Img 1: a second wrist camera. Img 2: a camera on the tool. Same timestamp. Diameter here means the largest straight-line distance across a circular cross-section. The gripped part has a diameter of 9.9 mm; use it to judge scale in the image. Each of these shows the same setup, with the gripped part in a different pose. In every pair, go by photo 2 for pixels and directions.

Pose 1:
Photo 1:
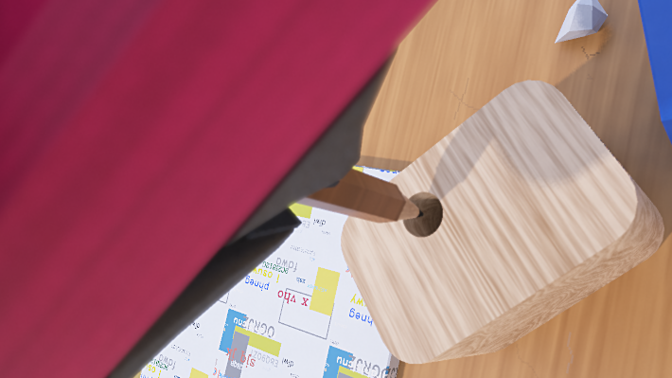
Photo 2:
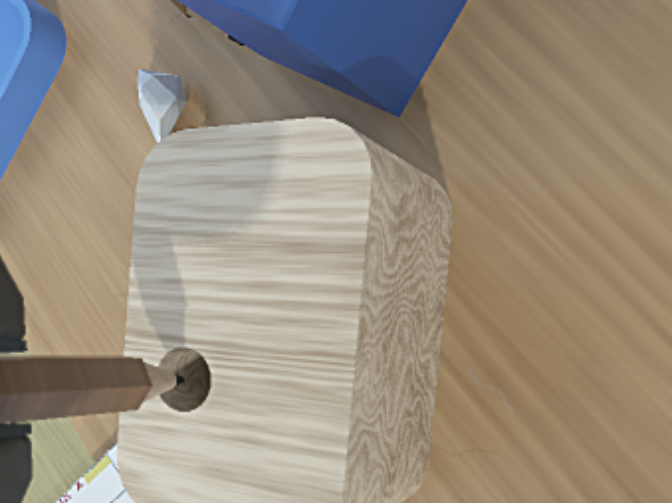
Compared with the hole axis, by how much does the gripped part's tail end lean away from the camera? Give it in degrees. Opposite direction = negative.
0
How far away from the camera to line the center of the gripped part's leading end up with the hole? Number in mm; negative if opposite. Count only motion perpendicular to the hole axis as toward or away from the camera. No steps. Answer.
0.0
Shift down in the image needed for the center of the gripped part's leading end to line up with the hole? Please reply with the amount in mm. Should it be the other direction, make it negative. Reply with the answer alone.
0.0
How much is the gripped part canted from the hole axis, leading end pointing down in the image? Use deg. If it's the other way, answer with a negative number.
0

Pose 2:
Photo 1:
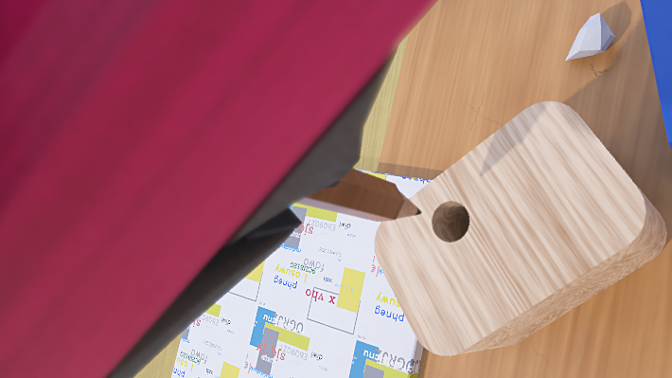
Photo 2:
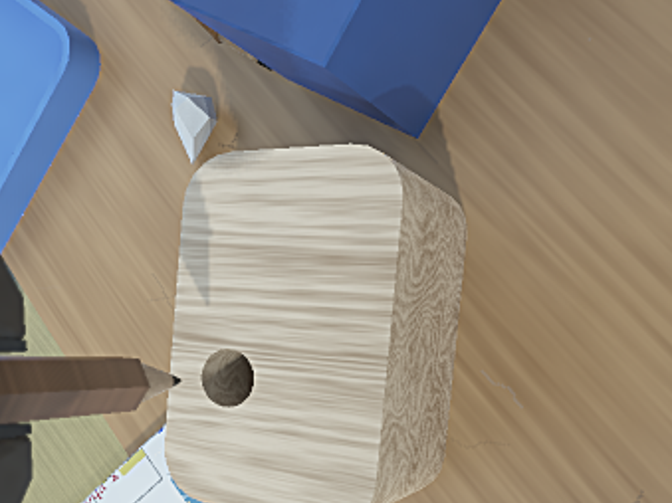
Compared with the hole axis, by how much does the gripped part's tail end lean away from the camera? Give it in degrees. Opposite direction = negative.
0
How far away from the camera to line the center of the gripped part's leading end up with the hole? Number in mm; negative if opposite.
0.0
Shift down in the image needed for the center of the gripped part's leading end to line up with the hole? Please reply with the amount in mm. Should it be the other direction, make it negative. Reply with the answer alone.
0.0
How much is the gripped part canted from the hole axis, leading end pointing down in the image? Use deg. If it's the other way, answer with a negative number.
0
